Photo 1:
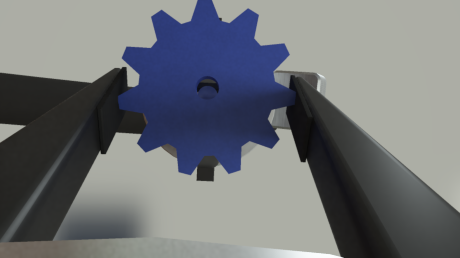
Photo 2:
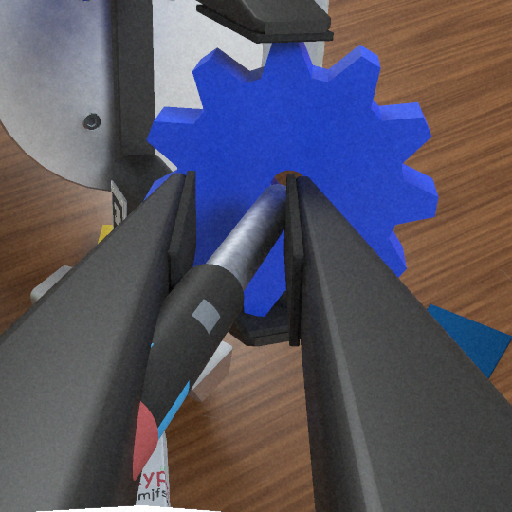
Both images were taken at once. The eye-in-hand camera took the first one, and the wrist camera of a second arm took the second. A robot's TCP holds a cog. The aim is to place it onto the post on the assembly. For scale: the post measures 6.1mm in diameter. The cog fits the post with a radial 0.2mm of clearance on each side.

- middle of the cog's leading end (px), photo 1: (207, 89)
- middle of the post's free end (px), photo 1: (207, 95)
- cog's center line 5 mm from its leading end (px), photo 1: (207, 88)
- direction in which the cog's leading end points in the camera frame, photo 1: [-0.04, -0.03, 1.00]
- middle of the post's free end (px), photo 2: (279, 202)
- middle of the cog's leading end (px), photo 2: (289, 189)
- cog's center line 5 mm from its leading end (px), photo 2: (290, 179)
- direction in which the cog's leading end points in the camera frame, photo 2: [-0.05, 0.41, -0.91]
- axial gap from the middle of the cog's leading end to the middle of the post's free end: 6 mm
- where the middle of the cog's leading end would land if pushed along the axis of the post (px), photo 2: (279, 202)
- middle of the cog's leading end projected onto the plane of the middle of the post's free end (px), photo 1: (207, 95)
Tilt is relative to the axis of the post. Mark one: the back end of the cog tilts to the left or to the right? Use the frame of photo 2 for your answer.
left
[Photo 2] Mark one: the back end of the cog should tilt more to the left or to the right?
right
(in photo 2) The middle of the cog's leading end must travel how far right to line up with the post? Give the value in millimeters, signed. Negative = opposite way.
0
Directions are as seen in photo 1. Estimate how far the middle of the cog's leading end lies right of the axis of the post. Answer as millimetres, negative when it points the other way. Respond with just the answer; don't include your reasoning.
0
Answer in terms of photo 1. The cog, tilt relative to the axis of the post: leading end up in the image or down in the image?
up
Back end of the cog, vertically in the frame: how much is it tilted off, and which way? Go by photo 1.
11°, down
